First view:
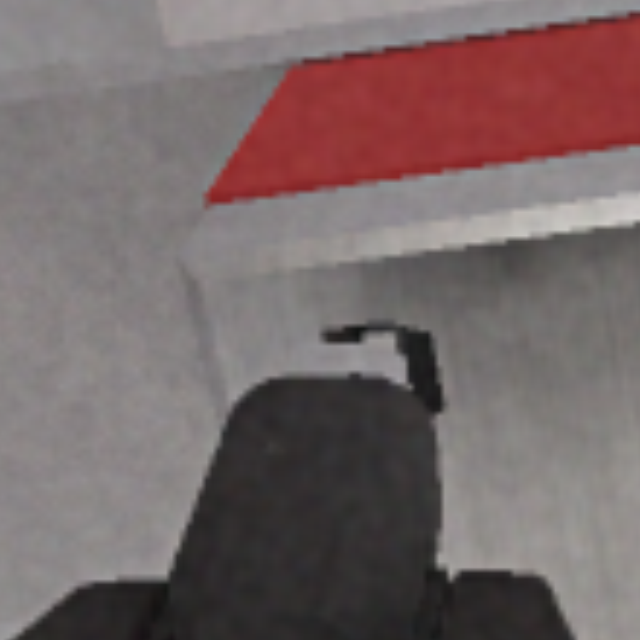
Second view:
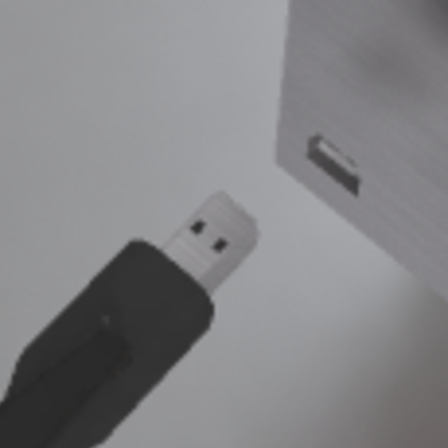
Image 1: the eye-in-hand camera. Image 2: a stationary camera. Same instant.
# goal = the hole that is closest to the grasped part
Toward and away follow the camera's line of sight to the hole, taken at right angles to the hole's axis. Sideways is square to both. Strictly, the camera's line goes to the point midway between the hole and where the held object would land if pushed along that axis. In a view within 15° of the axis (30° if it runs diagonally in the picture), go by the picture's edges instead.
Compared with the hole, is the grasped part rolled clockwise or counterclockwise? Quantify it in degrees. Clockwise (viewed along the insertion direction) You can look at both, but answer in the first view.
clockwise, 7°

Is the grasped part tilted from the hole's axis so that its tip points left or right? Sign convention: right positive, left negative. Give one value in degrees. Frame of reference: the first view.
-2

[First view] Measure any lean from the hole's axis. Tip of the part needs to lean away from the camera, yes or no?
Yes

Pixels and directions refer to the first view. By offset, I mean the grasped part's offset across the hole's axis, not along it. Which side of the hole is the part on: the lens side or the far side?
the lens side

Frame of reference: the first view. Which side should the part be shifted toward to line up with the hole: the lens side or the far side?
the far side
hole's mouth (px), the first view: (385, 378)
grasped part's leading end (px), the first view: (355, 397)
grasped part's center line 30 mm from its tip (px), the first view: (299, 611)
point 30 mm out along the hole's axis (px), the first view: (331, 549)
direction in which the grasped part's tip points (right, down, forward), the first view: [-0.01, -0.49, 0.87]
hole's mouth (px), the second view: (333, 162)
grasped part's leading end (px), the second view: (235, 216)
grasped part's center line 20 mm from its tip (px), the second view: (129, 327)
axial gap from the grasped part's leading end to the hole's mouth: 14 mm
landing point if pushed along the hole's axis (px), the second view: (310, 142)
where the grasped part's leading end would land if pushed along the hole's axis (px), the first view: (379, 328)
